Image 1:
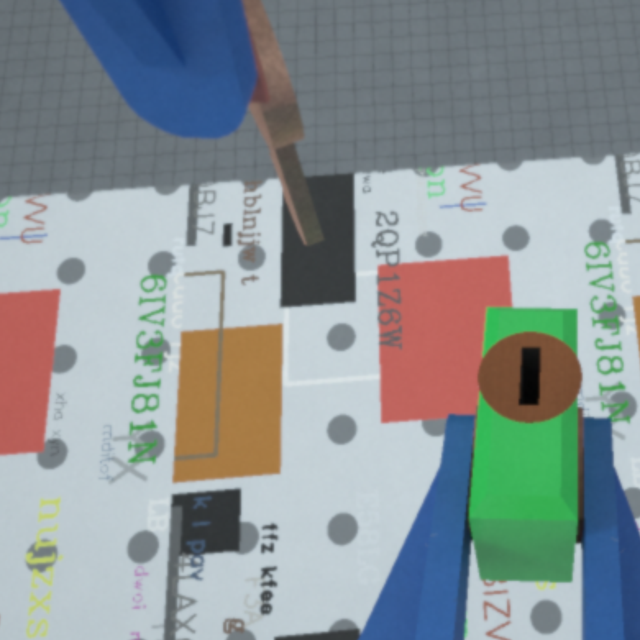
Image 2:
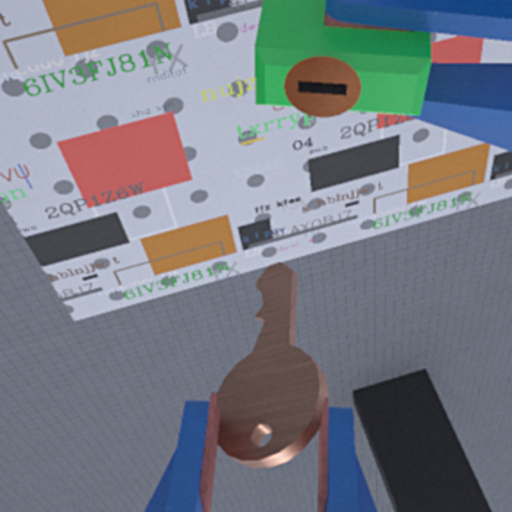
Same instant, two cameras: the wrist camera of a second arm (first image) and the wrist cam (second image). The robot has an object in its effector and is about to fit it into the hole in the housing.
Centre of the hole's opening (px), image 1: [530, 375]
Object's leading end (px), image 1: [308, 233]
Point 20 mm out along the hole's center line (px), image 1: [528, 290]
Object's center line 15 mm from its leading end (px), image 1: [280, 148]
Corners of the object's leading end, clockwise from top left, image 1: [297, 228], [313, 222], [320, 237], [304, 243]
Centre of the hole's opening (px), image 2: [322, 88]
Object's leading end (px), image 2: [276, 266]
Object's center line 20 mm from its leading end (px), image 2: [271, 352]
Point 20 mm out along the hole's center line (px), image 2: [315, 163]
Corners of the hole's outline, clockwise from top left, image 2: [298, 80], [347, 83], [346, 95], [297, 92]
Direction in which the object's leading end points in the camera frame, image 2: [0.05, -0.77, 0.64]
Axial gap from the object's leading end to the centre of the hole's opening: 22 mm
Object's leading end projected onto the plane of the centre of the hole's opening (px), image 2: [286, 185]
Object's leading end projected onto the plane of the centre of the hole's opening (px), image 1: [342, 332]

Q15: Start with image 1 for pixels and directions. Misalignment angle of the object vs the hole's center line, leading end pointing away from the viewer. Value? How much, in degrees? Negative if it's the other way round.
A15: 3

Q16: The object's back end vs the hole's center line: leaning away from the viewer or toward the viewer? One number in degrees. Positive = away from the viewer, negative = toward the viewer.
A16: -3

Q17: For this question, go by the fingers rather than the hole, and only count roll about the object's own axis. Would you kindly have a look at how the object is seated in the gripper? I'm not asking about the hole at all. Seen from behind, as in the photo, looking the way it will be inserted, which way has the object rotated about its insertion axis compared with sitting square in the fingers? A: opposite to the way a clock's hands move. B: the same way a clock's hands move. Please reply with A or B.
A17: A

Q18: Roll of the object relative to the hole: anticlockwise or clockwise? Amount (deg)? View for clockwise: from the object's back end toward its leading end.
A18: 30° anticlockwise

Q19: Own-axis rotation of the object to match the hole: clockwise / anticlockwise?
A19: Clockwise

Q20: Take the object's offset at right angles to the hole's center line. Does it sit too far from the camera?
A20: Yes.
